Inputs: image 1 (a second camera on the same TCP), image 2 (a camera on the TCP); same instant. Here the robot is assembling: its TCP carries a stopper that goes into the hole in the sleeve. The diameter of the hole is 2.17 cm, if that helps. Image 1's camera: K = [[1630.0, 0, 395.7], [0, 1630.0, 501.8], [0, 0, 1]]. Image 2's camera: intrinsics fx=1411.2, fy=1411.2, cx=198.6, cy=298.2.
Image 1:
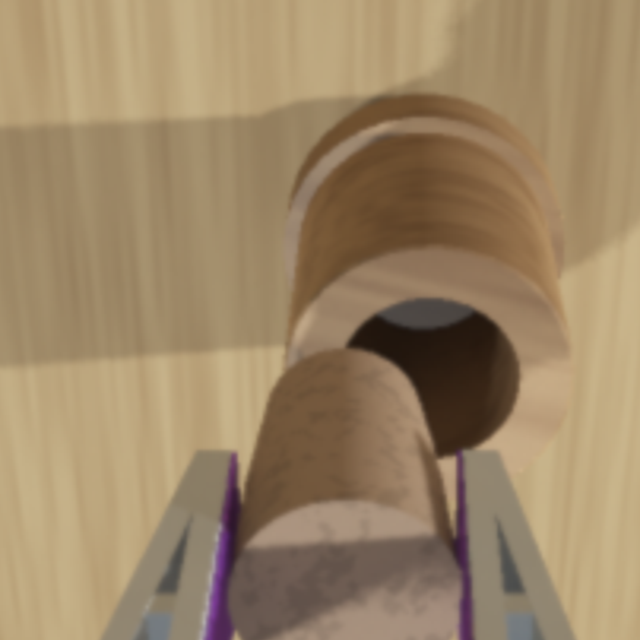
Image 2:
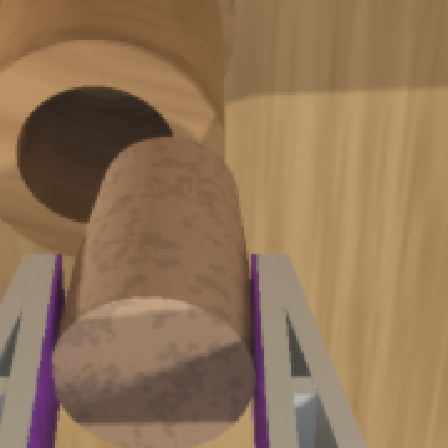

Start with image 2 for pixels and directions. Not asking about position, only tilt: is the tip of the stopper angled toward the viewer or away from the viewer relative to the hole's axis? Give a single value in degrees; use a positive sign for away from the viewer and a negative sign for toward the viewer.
-1
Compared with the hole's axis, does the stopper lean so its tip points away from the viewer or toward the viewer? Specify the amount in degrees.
1 degree toward
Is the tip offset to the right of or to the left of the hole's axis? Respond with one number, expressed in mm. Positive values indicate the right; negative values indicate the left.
10
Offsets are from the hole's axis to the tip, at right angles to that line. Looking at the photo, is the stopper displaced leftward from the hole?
No
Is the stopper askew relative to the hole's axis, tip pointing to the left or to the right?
right
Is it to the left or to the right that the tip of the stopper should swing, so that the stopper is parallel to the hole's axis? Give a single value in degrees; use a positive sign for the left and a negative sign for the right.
2
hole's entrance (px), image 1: [428, 381]
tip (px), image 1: [342, 418]
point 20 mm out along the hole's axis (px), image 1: [431, 469]
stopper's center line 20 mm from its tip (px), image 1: [344, 512]
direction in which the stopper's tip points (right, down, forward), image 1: [-0.04, -0.53, 0.85]
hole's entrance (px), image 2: [97, 157]
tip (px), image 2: [170, 195]
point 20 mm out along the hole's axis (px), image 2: [88, 243]
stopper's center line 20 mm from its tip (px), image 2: [161, 290]
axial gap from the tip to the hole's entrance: 9 mm
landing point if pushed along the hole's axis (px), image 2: [171, 158]
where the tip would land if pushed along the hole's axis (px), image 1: [345, 380]
